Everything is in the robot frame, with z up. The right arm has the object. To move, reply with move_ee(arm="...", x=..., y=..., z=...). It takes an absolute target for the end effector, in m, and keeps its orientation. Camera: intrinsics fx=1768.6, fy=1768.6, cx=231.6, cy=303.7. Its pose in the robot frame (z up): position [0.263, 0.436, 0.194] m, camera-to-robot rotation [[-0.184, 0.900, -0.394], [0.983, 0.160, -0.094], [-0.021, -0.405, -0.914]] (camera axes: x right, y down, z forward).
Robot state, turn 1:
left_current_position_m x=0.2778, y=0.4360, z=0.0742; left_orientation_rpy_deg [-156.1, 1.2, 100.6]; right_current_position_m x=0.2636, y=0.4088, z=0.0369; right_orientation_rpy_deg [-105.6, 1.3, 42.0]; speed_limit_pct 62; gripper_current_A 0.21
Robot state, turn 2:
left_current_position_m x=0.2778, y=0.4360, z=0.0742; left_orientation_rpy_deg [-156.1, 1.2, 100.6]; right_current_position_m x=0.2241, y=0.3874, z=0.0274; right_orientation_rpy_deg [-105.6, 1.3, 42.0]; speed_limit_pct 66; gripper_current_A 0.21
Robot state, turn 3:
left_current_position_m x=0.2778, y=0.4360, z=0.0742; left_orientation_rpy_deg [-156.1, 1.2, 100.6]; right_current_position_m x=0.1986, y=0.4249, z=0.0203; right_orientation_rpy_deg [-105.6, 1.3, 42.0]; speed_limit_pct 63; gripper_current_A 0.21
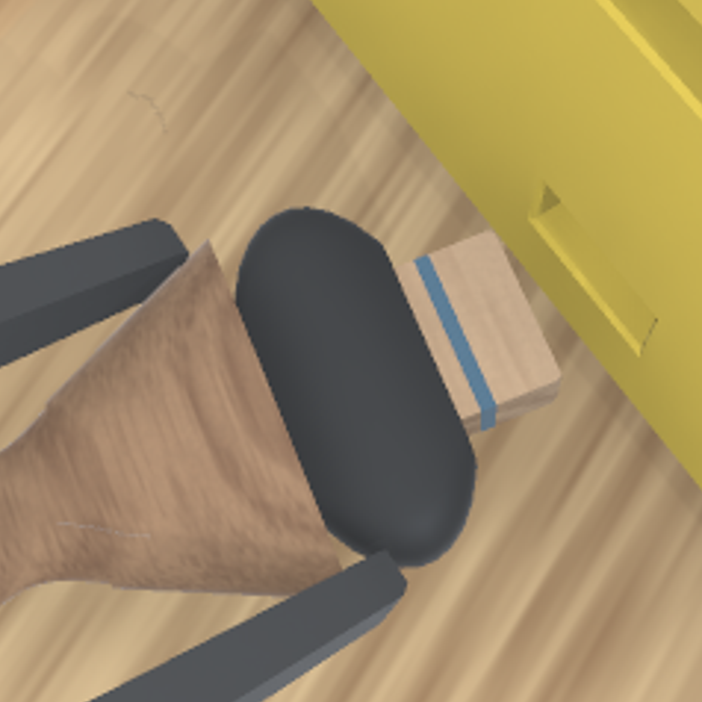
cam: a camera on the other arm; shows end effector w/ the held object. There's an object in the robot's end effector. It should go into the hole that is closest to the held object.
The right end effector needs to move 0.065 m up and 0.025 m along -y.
move_ee(arm="right", x=0.1986, y=0.3999, z=0.0853)
